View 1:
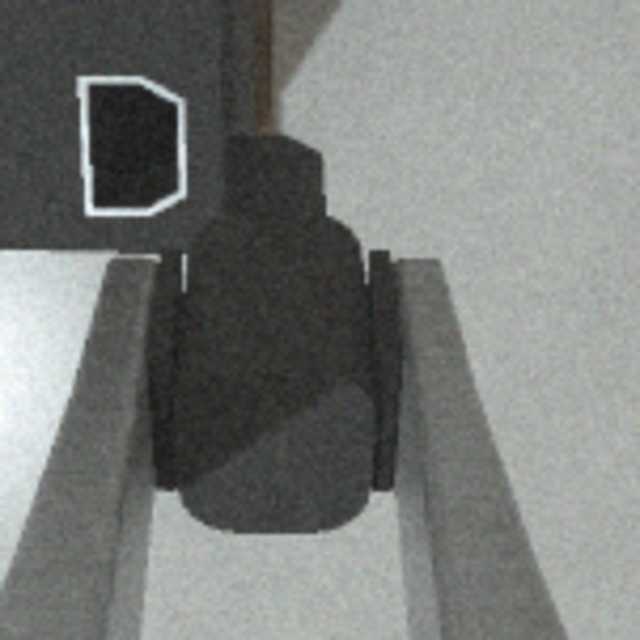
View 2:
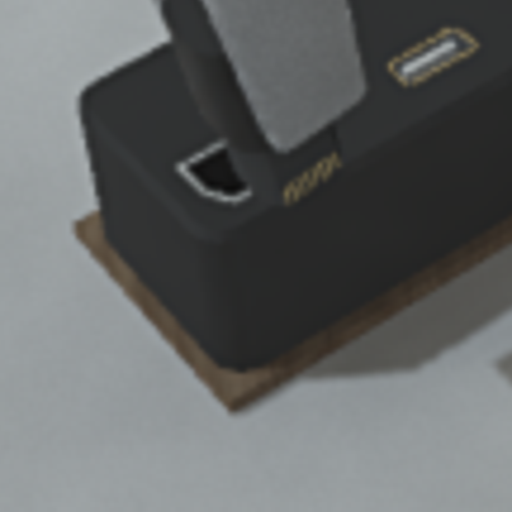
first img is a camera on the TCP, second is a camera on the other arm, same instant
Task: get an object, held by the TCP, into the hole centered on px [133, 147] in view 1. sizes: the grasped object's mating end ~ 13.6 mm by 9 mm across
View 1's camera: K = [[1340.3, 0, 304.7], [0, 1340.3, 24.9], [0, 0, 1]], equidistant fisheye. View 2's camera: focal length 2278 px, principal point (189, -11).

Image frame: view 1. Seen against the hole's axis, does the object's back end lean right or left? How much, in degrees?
right, 6 degrees
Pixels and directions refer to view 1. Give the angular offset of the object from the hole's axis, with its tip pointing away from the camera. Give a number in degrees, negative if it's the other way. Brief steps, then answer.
Tip at (275, 194)
30 mm back along its center line: (274, 394)
If it were straight, that would be at (253, 333)
The difference has a component of 55.6 px farther from the camera
At about 11.36 px/mm, that's 55.6 / 11.36 = 4.9 mm
Its back end leans asin(4.9 / 30) = 9° that way, so its tip points closer to the camera
Answer: -9
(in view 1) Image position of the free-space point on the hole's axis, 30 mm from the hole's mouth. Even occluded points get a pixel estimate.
(79, 260)
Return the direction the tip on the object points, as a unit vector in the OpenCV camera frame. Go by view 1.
[-0.02, -0.41, 0.91]
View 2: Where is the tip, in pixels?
(295, 167)
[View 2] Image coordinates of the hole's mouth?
(243, 163)
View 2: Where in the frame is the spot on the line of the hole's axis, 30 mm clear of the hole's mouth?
(220, 8)
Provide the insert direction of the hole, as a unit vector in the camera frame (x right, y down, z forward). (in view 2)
[0.12, 0.74, 0.66]
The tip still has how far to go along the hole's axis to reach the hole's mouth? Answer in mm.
12.2 mm
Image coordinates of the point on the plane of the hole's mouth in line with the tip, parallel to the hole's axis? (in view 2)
(303, 228)
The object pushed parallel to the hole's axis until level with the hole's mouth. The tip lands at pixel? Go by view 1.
(281, 153)
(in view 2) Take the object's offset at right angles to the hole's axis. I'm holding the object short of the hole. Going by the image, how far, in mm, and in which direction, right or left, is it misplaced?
7.3 mm, right
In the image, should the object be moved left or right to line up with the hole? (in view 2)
Left
